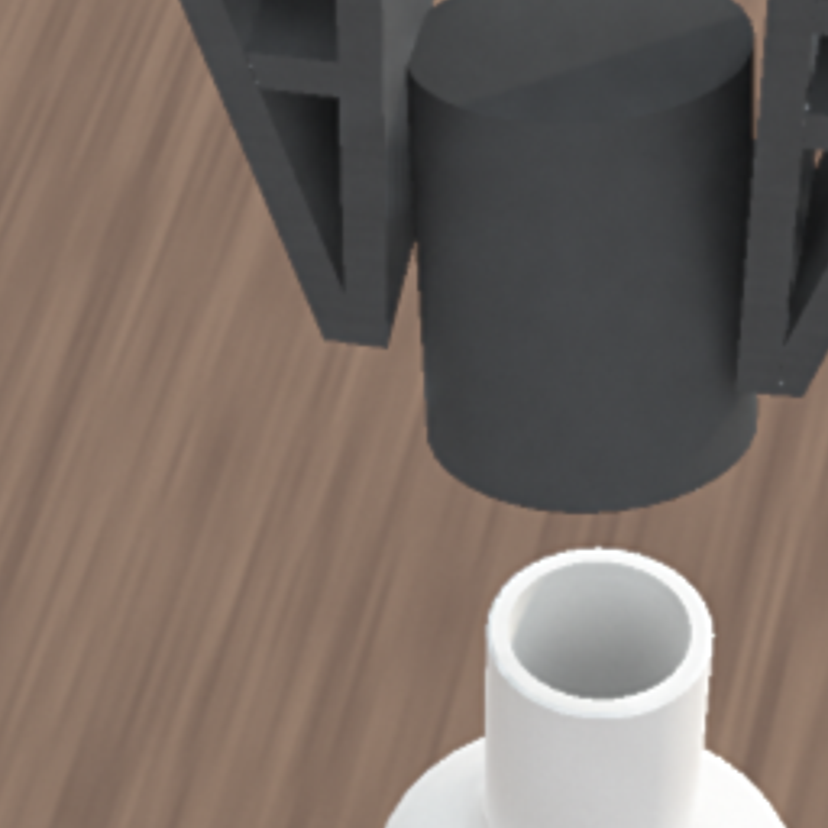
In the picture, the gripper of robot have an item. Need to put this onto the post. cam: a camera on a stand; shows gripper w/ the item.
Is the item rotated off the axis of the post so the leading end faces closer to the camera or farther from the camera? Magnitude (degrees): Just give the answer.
14 deg closer
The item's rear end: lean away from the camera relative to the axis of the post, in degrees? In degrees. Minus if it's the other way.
14
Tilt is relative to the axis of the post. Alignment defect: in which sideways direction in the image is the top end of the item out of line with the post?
Left
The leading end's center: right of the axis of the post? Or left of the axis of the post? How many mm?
1 mm left
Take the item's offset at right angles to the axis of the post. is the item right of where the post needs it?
no
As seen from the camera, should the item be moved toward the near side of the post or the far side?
far
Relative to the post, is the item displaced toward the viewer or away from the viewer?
Toward the viewer
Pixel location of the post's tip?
x=599, y=629
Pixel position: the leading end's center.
x=591, y=426
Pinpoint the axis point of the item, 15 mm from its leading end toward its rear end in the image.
x=584, y=221
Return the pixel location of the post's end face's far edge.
x=603, y=546
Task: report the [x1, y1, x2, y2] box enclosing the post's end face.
[487, 546, 712, 715]
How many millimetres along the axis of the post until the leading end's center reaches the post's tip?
23 mm
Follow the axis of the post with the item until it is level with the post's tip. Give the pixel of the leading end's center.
x=580, y=655
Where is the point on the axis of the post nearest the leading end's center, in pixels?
x=611, y=399
